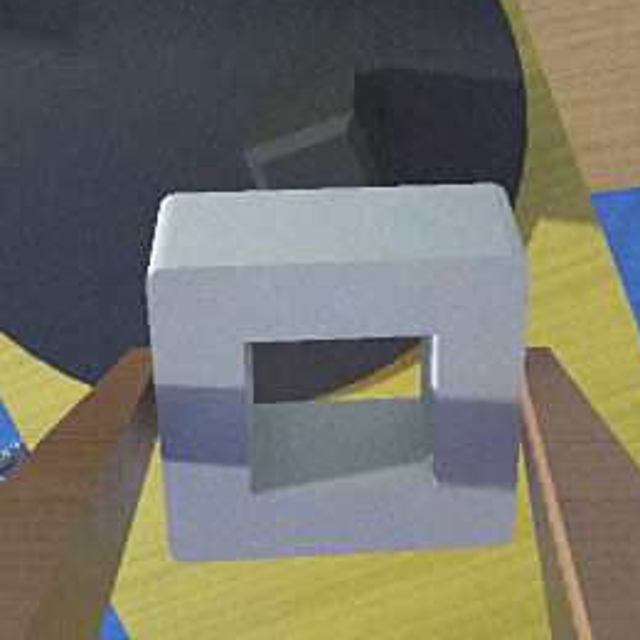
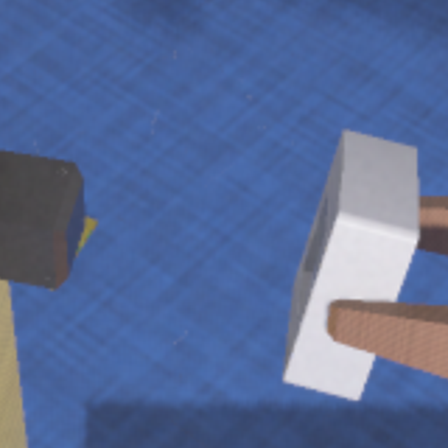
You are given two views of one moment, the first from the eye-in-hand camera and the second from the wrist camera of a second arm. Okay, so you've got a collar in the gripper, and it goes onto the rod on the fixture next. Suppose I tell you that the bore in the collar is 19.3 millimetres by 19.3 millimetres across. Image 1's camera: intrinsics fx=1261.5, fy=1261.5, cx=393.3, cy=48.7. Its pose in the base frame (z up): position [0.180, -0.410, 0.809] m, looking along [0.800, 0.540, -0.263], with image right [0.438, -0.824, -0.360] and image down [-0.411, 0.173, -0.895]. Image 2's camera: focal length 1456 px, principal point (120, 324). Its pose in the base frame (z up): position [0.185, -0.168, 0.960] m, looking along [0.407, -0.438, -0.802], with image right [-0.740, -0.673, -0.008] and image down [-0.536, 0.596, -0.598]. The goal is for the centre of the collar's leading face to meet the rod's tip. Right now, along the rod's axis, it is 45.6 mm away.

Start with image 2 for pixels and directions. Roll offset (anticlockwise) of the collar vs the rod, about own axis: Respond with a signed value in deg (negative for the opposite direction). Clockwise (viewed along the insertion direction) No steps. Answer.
-21
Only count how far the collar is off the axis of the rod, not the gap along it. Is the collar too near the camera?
No
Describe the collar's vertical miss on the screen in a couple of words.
Too far up
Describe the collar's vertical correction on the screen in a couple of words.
Move it down
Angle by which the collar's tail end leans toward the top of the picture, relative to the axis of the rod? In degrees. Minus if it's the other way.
-5
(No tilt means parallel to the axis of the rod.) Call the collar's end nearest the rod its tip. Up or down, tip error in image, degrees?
Up 5°
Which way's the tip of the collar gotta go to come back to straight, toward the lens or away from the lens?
Away
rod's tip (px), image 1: (319, 189)
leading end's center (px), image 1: (336, 331)
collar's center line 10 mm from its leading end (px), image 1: (340, 388)
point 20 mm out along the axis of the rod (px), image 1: (313, 246)
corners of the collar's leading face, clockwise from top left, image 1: (159, 192), (507, 181), (494, 454), (180, 468)
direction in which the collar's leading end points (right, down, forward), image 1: [-0.08, -0.40, 0.92]
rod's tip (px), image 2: (76, 228)
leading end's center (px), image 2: (313, 252)
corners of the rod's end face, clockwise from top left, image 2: (83, 178), (85, 224), (68, 277), (65, 231)
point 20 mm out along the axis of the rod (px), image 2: (177, 245)
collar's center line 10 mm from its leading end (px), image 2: (364, 266)
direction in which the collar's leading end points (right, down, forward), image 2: [-0.97, -0.25, 0.02]
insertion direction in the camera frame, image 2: [-0.97, -0.18, 0.14]
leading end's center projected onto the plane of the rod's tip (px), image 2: (81, 213)
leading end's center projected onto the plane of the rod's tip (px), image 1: (344, 180)
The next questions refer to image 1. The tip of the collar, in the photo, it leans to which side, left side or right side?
left
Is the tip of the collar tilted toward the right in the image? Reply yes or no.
no
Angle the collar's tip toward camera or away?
away
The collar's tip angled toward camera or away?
toward
